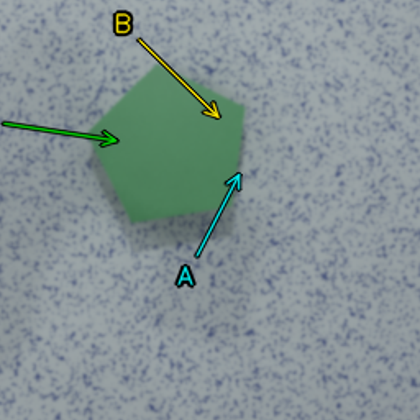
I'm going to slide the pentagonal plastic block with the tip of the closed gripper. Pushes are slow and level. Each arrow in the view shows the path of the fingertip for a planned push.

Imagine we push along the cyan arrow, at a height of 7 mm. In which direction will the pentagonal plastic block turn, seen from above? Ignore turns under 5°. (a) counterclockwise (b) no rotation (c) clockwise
a
